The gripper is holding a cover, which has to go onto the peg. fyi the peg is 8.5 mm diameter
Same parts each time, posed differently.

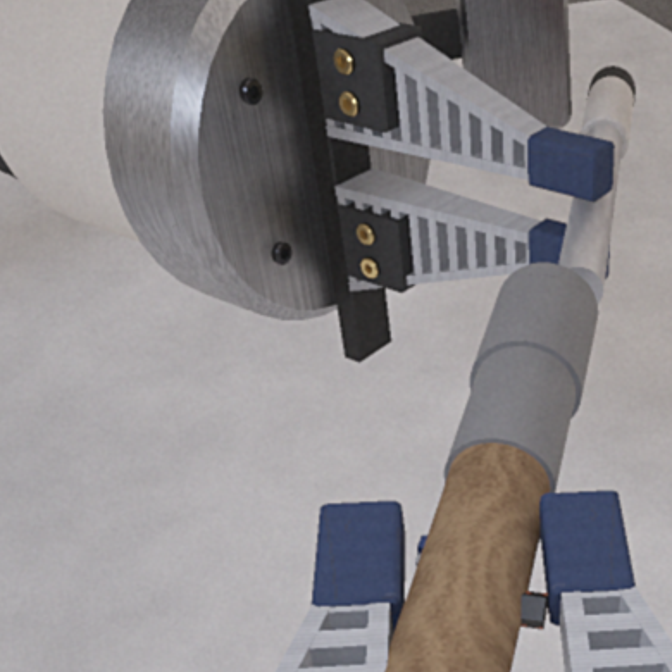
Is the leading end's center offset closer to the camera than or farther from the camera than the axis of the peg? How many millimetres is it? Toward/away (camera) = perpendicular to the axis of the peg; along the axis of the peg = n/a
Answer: 0 mm

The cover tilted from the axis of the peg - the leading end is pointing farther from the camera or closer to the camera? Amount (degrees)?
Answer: closer, 2°

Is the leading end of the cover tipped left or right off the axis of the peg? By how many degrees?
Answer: right, 2°
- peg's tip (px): (578, 289)
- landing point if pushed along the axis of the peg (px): (553, 282)

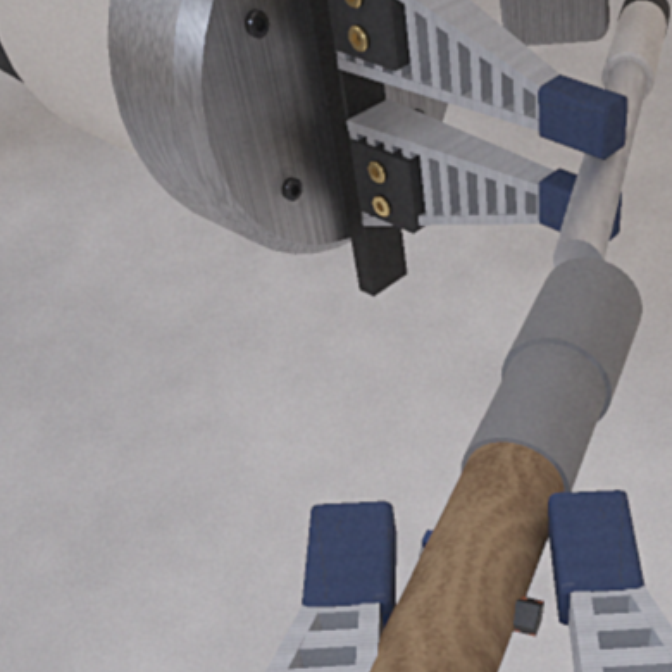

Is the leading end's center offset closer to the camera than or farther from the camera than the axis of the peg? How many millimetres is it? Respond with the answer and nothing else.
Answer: farther, 1 mm

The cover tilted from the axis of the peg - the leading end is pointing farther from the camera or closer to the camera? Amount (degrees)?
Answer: farther, 2°

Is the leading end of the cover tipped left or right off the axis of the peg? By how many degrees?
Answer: right, 6°
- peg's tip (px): (577, 261)
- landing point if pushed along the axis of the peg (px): (599, 271)

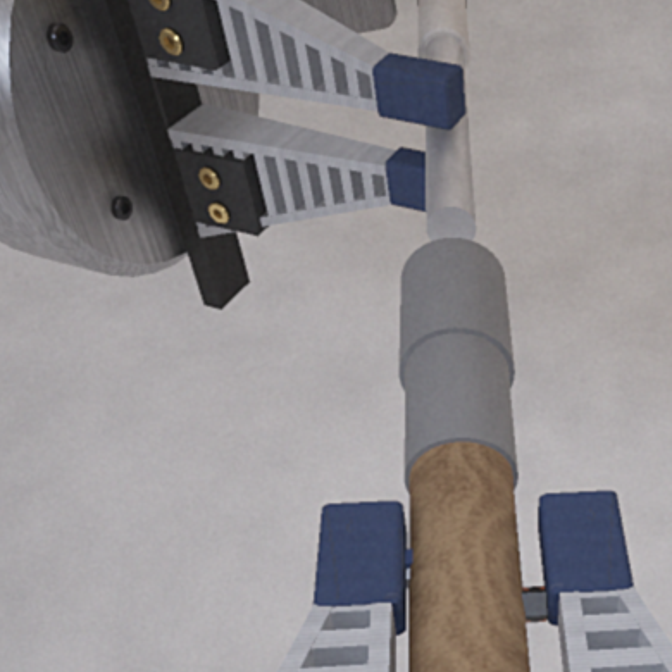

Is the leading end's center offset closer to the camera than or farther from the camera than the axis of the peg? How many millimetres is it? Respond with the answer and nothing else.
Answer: 0 mm

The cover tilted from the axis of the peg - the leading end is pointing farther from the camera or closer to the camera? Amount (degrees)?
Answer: 0°

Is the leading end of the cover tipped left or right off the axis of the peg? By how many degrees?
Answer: 0°
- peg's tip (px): (451, 228)
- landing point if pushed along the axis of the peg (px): (451, 228)

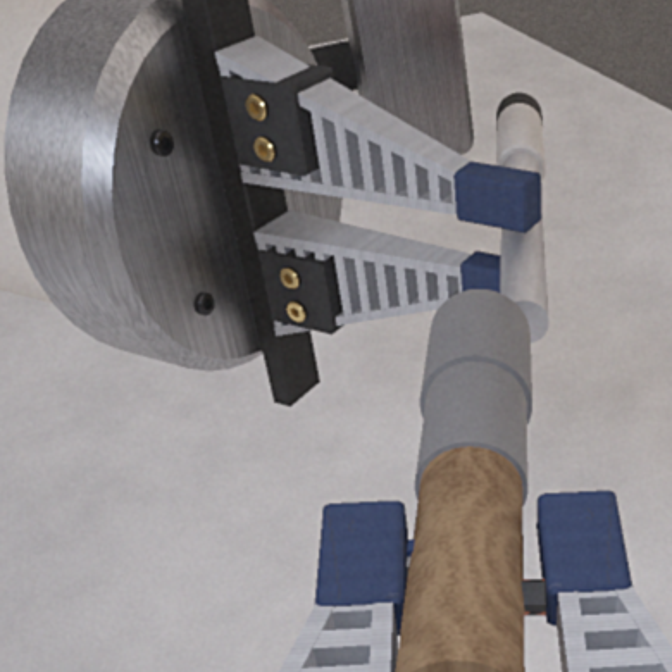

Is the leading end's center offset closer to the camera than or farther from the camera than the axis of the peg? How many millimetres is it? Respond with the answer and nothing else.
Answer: closer, 1 mm

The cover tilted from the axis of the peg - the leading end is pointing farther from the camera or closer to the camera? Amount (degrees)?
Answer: farther, 3°

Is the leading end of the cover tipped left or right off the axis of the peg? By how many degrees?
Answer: 0°
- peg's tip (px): (524, 322)
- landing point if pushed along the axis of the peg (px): (481, 318)

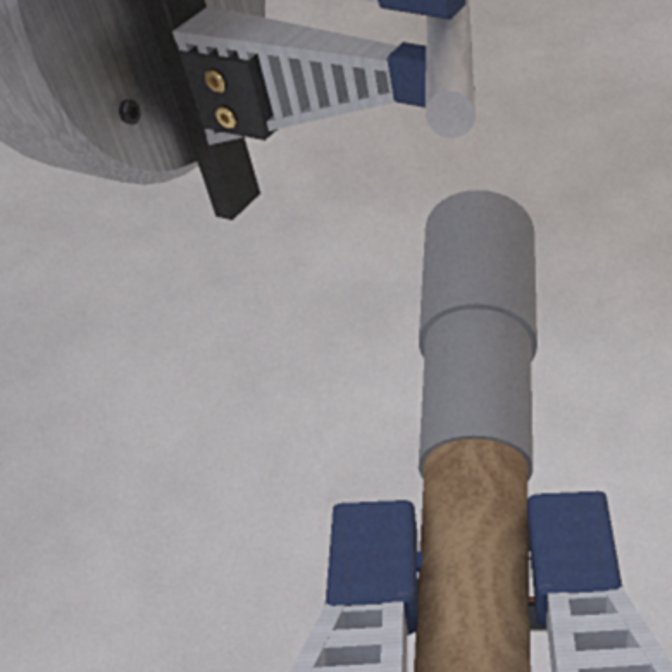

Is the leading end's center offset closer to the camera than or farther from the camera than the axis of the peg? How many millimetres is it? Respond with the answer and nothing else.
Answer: farther, 2 mm

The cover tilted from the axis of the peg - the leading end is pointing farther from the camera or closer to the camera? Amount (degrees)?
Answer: closer, 8°

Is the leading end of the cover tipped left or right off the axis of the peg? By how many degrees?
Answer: right, 3°
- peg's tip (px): (450, 115)
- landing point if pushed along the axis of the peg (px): (474, 127)

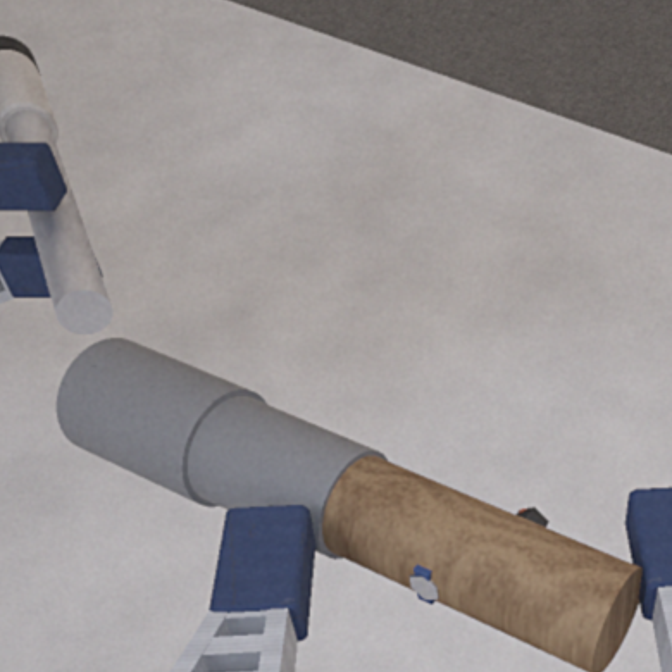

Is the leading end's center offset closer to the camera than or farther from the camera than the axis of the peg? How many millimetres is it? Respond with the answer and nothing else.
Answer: closer, 5 mm

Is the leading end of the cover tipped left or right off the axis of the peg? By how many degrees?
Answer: left, 34°
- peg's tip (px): (84, 312)
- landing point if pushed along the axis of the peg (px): (72, 284)

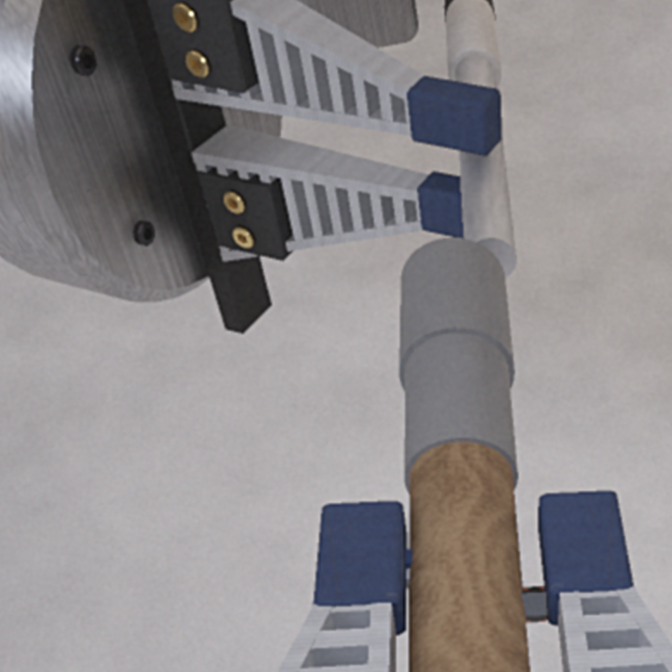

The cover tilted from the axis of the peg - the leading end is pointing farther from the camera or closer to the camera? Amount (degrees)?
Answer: 0°

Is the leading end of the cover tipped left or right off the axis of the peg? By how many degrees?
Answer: 0°
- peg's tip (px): (491, 260)
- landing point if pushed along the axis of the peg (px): (452, 262)

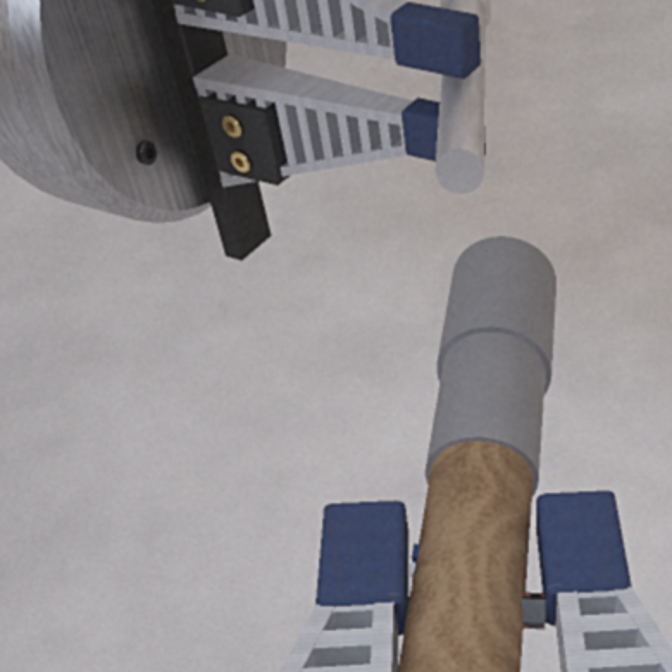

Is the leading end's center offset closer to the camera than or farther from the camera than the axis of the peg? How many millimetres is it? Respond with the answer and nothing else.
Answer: farther, 4 mm

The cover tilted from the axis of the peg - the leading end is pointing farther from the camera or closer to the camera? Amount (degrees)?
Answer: 0°

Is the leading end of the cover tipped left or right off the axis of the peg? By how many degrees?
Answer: right, 5°
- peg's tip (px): (459, 171)
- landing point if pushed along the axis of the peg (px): (503, 196)
